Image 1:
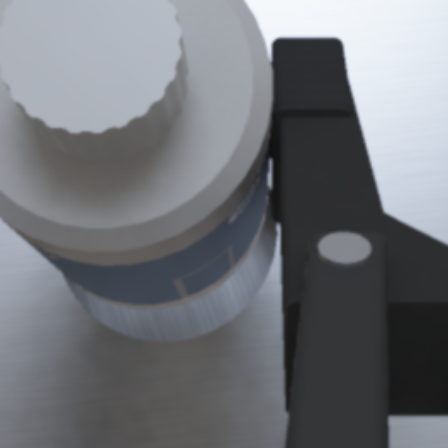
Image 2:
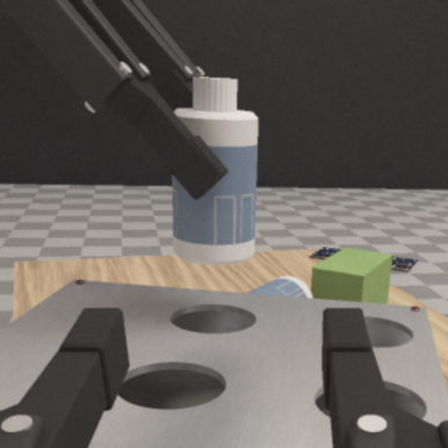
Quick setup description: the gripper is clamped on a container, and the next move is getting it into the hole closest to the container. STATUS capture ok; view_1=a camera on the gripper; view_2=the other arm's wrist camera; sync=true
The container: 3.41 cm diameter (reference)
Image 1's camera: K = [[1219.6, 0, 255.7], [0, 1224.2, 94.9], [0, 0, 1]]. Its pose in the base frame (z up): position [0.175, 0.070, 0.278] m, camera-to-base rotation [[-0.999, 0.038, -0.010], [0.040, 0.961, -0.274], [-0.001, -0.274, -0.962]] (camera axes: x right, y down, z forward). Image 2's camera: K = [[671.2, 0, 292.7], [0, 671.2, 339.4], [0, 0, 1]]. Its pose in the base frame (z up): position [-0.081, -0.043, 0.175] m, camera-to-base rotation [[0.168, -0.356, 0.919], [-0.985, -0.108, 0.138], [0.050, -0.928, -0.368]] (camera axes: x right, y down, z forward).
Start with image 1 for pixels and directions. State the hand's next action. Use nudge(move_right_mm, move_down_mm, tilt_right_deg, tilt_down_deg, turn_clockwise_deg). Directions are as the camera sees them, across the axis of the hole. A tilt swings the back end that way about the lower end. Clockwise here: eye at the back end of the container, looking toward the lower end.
nudge(0.0, 0.1, 0, 0, 0)

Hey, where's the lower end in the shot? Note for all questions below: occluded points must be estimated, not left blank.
(152,194)

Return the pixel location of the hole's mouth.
(166,227)

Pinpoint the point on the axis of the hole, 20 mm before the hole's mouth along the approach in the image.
(156,205)

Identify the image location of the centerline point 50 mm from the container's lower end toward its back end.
(114,103)

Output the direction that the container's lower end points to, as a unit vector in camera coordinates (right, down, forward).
[0.00, 0.27, 0.96]

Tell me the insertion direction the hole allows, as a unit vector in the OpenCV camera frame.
[0.00, 0.27, 0.96]

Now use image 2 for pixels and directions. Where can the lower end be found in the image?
(214,255)

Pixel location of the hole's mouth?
(213,318)

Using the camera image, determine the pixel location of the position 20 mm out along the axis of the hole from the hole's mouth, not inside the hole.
(213,274)

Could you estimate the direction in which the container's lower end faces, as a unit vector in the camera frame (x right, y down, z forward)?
[-0.05, 0.93, 0.37]

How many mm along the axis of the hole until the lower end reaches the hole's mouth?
28 mm

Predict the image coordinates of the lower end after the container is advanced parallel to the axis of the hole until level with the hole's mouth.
(213,318)

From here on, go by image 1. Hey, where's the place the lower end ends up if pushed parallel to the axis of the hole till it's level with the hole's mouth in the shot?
(165,227)

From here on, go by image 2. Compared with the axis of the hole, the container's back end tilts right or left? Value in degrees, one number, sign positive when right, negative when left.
0
